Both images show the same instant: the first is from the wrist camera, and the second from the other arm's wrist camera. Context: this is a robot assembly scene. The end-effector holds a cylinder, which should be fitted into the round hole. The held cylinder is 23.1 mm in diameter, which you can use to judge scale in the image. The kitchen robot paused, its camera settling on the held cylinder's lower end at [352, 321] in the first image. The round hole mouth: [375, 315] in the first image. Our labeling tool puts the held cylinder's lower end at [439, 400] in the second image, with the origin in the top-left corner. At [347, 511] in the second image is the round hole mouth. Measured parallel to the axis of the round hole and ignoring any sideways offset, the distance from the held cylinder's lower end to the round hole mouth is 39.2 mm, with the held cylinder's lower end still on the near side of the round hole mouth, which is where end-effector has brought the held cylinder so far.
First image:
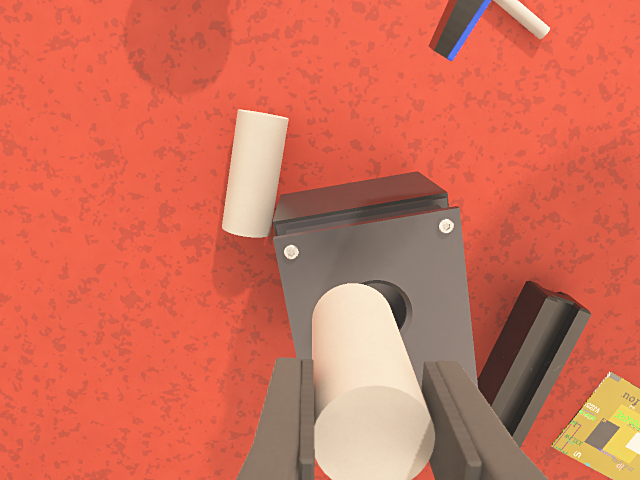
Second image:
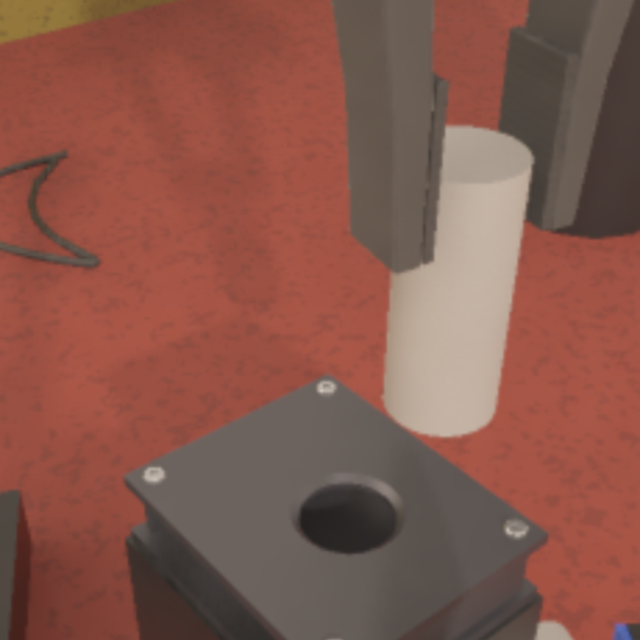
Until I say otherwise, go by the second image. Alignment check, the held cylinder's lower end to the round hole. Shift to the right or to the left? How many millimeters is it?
18.2 mm left

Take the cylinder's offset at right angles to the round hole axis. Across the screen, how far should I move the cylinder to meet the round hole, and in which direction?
18.2 mm to the left

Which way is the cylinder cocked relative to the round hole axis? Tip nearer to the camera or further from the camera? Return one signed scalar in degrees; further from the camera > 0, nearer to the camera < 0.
0

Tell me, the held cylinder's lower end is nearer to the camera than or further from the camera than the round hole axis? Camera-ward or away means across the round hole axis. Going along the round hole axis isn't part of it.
Nearer

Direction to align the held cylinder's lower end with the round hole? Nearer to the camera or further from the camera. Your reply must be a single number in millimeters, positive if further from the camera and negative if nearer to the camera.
+5.1
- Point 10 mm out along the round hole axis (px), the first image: [379, 326]
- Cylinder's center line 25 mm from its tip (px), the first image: [359, 363]
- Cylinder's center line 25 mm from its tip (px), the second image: [450, 297]
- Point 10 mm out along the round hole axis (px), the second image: [349, 480]
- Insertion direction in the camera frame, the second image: [-0.01, 0.79, 0.61]
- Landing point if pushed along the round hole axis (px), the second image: [425, 533]
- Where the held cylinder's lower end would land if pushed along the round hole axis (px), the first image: [343, 276]

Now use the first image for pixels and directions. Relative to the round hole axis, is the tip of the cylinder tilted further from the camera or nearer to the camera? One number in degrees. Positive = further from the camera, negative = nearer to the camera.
0
